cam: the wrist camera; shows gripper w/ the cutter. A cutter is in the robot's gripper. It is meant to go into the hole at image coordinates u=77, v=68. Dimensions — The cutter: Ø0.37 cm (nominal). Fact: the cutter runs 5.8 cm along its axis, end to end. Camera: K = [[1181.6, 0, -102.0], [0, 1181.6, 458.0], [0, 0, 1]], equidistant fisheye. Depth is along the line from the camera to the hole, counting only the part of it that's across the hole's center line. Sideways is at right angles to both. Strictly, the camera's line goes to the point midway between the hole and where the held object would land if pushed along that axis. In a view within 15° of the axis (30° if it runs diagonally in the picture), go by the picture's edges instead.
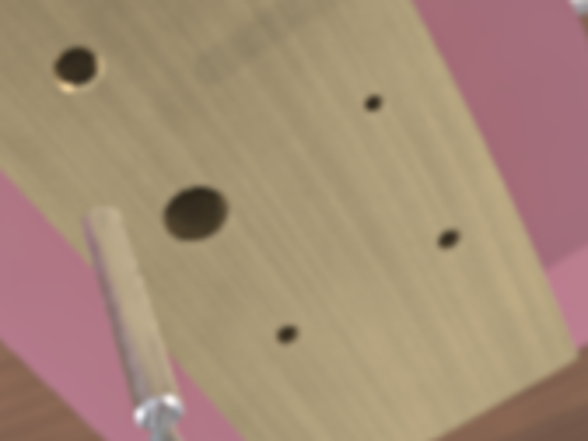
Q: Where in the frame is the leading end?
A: (100, 219)

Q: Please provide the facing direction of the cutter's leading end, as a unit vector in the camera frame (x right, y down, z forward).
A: [-0.05, -0.73, 0.68]

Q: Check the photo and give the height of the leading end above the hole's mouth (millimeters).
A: 11 mm

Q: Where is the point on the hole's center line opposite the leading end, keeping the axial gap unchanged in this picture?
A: (99, 126)

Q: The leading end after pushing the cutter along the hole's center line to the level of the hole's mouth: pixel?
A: (80, 157)

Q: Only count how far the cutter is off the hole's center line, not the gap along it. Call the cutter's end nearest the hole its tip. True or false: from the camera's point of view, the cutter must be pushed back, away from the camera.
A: False

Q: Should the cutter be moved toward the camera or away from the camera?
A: toward the camera

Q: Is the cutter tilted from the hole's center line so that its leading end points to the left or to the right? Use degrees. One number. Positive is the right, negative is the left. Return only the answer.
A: 0
